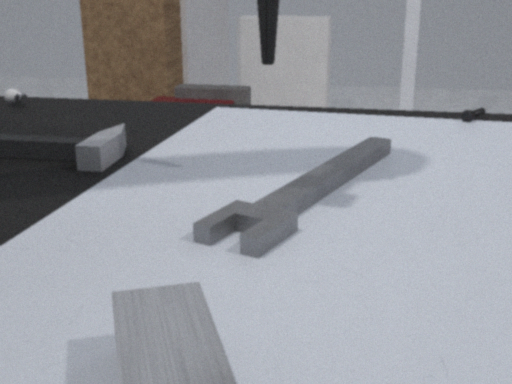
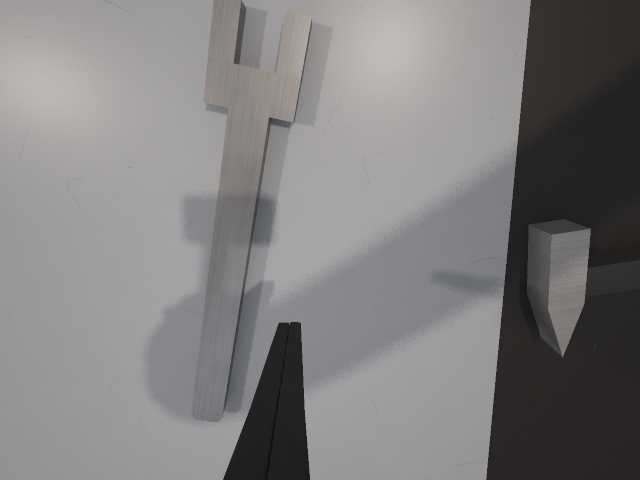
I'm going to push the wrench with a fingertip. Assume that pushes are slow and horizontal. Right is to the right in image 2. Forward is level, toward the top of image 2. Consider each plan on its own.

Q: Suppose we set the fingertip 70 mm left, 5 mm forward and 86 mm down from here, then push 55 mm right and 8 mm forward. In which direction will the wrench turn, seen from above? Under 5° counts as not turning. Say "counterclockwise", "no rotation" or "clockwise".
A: counterclockwise

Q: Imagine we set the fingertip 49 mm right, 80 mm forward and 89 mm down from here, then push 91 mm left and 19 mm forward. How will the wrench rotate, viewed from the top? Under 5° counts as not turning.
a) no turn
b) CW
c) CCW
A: c

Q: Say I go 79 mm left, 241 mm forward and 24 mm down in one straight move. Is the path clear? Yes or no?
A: Yes

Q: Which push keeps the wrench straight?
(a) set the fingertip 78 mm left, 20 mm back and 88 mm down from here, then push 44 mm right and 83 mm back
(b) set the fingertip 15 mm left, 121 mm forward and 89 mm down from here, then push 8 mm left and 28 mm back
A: (b)

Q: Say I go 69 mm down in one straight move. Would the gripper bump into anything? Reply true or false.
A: false
